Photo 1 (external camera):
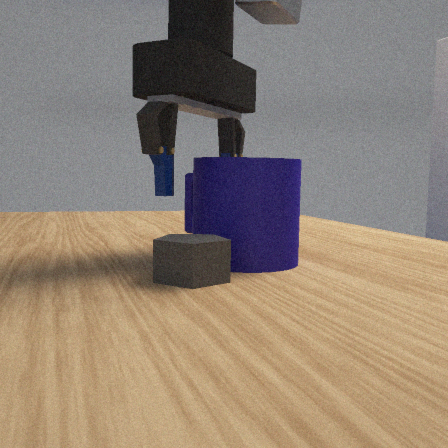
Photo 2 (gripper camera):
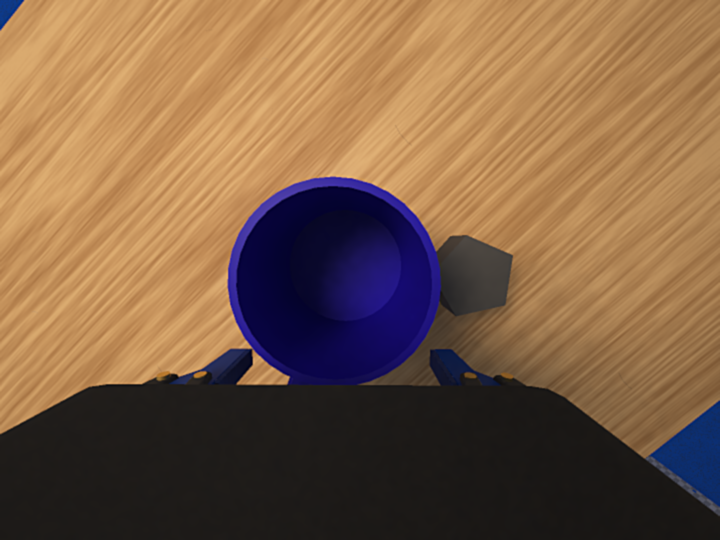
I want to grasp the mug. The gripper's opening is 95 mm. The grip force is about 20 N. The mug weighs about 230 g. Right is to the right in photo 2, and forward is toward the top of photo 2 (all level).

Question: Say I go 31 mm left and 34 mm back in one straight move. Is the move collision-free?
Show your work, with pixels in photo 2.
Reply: Path of the gripper's tip: (341, 357) to (286, 415)
Height above the table: 55 mm to 55 mm
Nothing is in the way.
Answer: Yes
